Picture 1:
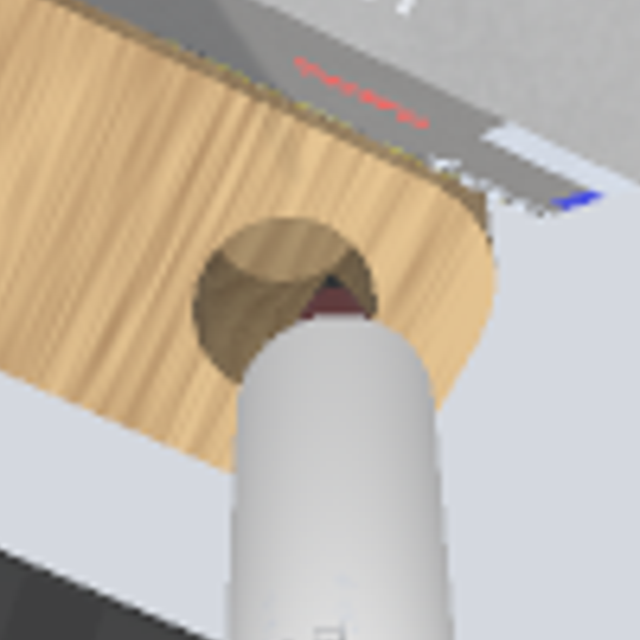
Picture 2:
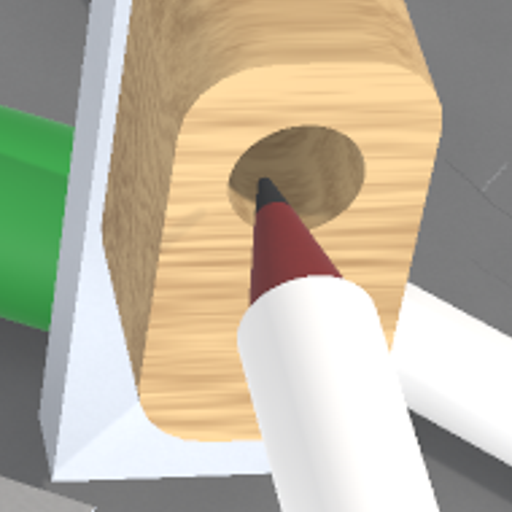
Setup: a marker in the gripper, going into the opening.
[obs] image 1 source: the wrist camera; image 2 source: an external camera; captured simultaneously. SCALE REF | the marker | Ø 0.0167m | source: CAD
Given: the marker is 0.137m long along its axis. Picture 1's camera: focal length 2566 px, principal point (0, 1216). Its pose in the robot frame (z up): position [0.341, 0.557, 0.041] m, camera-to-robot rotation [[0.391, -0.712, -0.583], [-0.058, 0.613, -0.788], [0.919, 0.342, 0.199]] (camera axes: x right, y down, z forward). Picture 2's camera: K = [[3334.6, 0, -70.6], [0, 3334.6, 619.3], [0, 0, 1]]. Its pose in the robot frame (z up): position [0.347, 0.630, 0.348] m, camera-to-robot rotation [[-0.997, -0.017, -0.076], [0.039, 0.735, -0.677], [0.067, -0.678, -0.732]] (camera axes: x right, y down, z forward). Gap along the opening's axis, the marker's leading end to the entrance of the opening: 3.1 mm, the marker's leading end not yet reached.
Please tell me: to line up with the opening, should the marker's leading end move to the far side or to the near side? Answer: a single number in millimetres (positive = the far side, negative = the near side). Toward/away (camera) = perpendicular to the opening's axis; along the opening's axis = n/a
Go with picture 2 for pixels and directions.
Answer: +4.0
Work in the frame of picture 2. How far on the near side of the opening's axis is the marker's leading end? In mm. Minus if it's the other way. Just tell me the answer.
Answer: +4.0
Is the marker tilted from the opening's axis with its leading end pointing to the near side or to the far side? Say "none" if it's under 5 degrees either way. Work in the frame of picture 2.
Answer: none
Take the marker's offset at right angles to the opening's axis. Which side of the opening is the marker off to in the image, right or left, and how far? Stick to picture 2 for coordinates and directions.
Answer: Left, 3.9 mm
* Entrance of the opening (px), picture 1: (284, 308)
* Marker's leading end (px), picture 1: (331, 284)
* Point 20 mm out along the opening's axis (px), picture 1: (282, 399)
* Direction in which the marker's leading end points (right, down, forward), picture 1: [0.09, -0.67, 0.74]
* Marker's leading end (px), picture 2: (264, 182)
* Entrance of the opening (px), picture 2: (296, 180)
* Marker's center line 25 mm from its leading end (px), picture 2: (303, 318)
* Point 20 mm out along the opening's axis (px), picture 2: (328, 287)
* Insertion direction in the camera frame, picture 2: [-0.12, -0.73, 0.67]
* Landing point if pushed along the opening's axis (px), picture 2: (259, 166)
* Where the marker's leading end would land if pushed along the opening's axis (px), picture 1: (331, 271)
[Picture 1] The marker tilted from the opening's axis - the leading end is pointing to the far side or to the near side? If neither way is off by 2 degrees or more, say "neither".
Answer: neither
